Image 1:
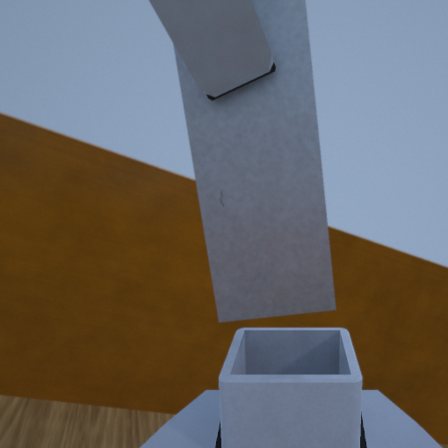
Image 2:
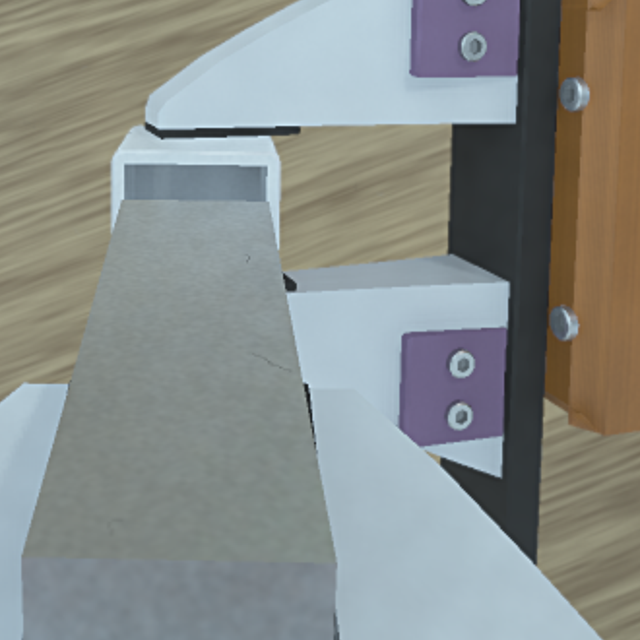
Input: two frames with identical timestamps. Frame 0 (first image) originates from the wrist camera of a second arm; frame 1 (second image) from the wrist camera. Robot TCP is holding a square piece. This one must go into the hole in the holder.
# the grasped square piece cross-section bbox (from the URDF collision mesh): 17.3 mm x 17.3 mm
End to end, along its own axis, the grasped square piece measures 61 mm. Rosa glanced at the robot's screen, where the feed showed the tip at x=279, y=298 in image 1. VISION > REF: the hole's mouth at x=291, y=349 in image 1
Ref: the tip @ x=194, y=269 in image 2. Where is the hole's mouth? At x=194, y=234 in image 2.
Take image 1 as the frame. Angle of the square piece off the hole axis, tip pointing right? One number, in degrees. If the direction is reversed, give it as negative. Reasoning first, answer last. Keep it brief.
Tip at x=279, y=298
30 mm back along its center line: x=255, y=108
If it were straight, that would be at x=277, y=107
The difference has a component of 22.5 px left
At about 6.66 px/mm, that's 22.5 / 6.66 = 3.4 mm
Its tail end leans asin(3.4 / 30) = 7° that way, so its tip points right
Final answer: 7
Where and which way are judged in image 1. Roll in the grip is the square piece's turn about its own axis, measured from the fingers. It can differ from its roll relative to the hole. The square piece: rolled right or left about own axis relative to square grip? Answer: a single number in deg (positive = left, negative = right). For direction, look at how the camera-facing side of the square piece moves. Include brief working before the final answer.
Across its tip, its midline runs from x=228, y=303 to x=331, y=292
Square in the fingers, that would run from x=228, y=303 to x=331, y=292
So it's rolled about 0°
Final answer: 0
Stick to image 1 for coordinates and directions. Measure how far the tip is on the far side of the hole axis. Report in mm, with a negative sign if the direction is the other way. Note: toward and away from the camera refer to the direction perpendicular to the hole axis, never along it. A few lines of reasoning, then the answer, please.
Image 1: tip at x=279, y=298, hole at x=291, y=349
Image 2: tip at x=194, y=269, hole at x=194, y=234
Let g be the gap along the axis, d the offset away from image 1's camera, and s the offset to the right in image 1
s ≈ -1.9 mm
In image 1 it looks 8.4 mm out along the axis: 0.91 g + 0.4 d + 0.01 s = 8.4
In image 2 it looks 0.3 mm across the axis (right is positive): -0.99 d - 0.11 s = 0.3
Solving: g = 9.3 mm, d = -0.1 mm
Final answer: -0.1
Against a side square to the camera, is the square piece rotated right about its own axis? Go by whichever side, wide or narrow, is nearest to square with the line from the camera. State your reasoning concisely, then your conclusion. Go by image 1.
Across its tip, its midline runs from x=228, y=303 to x=331, y=292
Square to the camera, that would run from x=227, y=305 to x=331, y=291
So it's rolled about 5° left
Final answer: no
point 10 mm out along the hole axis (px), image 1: x=291, y=293
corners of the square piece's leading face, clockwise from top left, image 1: x=235, y=289, x=328, y=279, x=336, y=309, x=218, y=322
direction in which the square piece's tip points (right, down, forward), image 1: [0.11, 0.97, 0.22]
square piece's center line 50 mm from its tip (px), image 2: x=183, y=559
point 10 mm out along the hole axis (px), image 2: x=193, y=255
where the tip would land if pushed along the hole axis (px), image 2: x=196, y=249
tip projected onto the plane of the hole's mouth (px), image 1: x=280, y=350
